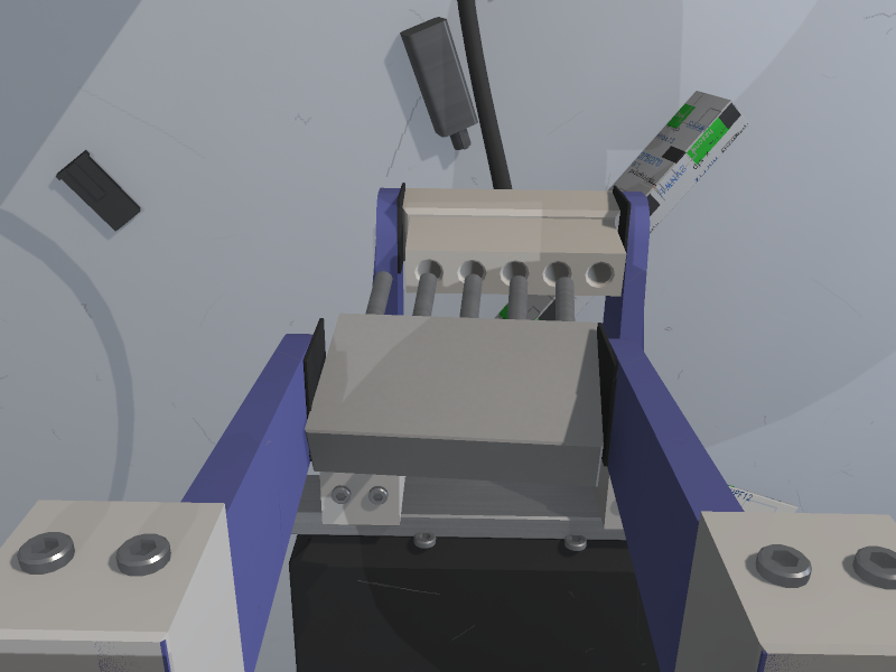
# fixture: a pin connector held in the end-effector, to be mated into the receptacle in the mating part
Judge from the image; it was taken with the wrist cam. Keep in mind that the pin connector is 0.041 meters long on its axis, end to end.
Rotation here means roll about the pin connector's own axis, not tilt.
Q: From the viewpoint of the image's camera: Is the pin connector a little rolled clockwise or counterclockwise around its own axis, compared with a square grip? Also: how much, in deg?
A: counterclockwise, 2°

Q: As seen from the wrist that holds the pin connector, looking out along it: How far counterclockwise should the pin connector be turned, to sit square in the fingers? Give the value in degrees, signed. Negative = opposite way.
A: -2

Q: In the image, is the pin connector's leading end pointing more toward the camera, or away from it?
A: away

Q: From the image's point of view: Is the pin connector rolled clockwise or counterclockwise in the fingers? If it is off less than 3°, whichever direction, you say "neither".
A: neither

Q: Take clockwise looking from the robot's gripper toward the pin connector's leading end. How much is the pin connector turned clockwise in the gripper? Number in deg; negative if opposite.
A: -2
